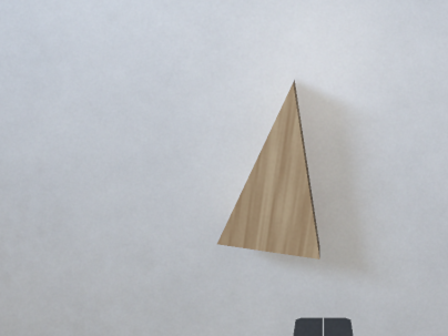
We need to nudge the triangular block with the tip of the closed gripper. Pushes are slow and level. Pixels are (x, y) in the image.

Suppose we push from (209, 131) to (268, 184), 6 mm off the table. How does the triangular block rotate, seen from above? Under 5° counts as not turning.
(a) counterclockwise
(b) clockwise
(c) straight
c
